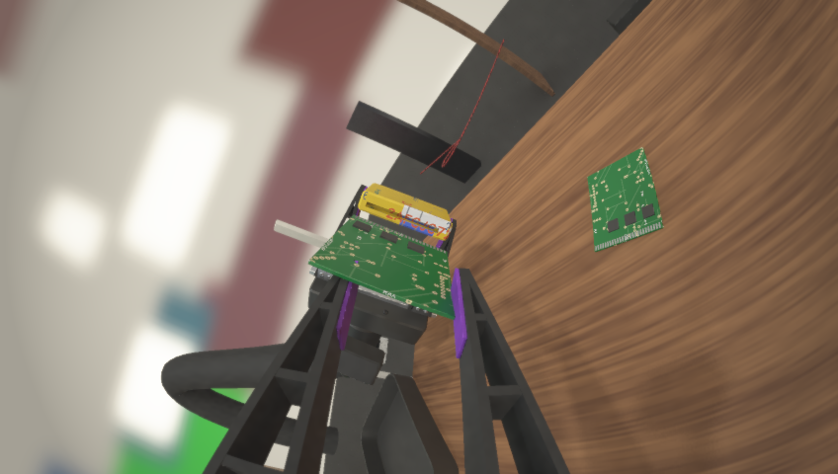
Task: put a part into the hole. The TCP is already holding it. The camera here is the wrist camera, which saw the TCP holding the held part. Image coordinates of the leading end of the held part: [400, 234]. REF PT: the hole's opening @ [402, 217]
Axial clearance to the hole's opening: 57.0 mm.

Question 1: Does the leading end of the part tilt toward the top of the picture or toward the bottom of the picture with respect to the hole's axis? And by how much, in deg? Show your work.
Leading end at [400, 234]
50 mm back along its center line: [387, 274]
If it were straight, that would be at [391, 274]
The difference has a component of 0.4 px toward the top of the picture
At about 2.41 px/mm, that's 0.4 / 2.41 = 0.2 mm
Its back end leans asin(0.2 / 50) = 0° that way
Answer: 0°

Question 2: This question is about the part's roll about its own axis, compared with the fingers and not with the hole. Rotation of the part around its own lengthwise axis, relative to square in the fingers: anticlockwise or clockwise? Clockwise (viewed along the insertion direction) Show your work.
Across its leading end, its midline runs from [354, 216] to [445, 252]
Square in the fingers, that would run from [352, 230] to [448, 238]
So it's rolled about 17° clockwise
Answer: Clockwise

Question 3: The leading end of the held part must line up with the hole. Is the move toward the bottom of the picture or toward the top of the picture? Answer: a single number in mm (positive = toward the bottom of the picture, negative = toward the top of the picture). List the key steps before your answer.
Leading end at [400, 234], hole at [402, 217]
Gap along the axis ≈ 57.0 mm
Pushed straight in, it lands at [405, 210]
Its miss has a component of 7.2 px toward the top of the picture
Scale that way ≈ 1.36 px/mm
Offset = 7.2 / 1.36 = 5.3 mm
Answer: 5.3

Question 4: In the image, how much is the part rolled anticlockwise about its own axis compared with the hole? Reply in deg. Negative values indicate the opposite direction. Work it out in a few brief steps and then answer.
Across its leading end, its midline runs from [354, 216] to [445, 252]
Matched to the hole, that would run from [354, 216] to [445, 251]
So it's rolled about 1° clockwise
Answer: -1
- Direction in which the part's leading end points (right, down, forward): [0.04, -0.31, 0.95]
